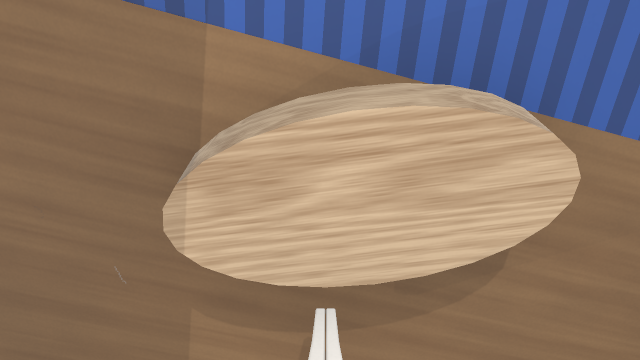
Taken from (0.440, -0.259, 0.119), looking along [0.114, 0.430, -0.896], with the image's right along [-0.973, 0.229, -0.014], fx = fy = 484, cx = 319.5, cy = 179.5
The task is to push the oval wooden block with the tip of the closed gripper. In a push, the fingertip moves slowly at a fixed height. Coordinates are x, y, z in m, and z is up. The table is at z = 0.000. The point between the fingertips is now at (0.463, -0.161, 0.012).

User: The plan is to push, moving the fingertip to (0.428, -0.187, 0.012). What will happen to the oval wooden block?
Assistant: It slides, and turns counterclockwise by about 20° (seen from above).
